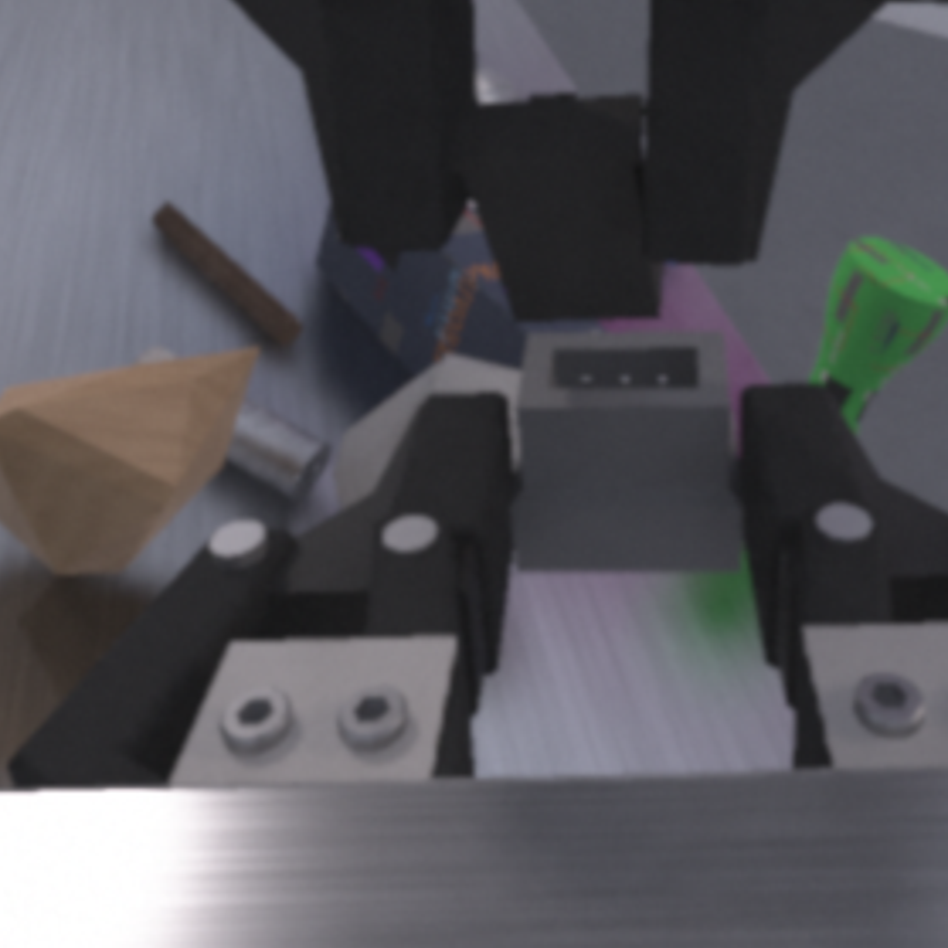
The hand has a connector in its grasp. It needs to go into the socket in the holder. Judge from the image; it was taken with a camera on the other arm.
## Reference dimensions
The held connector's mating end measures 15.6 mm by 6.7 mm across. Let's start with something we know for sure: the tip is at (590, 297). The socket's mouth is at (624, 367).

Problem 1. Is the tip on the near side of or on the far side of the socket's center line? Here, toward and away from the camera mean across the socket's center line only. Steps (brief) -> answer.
Tip at (590, 297), socket at (624, 367)
Gap along the axis ≈ 7.4 mm
Pushed straight in, it lands at (593, 353)
Its miss has a component of 15.7 px to the far side
Scale that way ≈ 5.48 px/mm
Offset = 15.7 / 5.48 = 2.9 mm
Final answer: Far side

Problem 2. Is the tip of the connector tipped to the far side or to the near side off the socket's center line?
Far side

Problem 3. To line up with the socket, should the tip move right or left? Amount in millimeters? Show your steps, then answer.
Tip at (590, 297), socket at (624, 367)
Gap along the axis ≈ 7.4 mm
Pushed straight in, it lands at (593, 353)
Its miss has a component of 30.0 px left
Scale that way ≈ 9.13 px/mm
Offset = 30.0 / 9.13 = 3.3 mm
Final answer: 3.3 mm right

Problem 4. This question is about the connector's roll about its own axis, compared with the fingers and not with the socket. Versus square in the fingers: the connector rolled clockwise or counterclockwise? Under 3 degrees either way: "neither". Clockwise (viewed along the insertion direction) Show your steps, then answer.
Across its tip, its midline runs from (519, 299) to (662, 295)
Square in the fingers, that would run from (519, 299) to (662, 295)
So it's rolled about 0°
Final answer: neither

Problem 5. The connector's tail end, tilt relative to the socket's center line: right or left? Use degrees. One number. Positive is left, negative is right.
7

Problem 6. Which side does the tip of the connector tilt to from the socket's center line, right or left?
Right

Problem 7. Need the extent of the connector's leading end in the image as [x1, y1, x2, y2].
[515, 271, 664, 324]

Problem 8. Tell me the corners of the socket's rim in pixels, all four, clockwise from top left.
(552, 348), (698, 347), (700, 388), (546, 389)

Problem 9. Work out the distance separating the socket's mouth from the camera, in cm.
11.6 cm

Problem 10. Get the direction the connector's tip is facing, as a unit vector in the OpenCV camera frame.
[0.14, 0.67, 0.73]

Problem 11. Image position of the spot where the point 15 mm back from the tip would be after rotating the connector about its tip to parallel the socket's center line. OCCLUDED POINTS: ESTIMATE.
(583, 172)

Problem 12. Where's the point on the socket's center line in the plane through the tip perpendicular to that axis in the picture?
(622, 311)
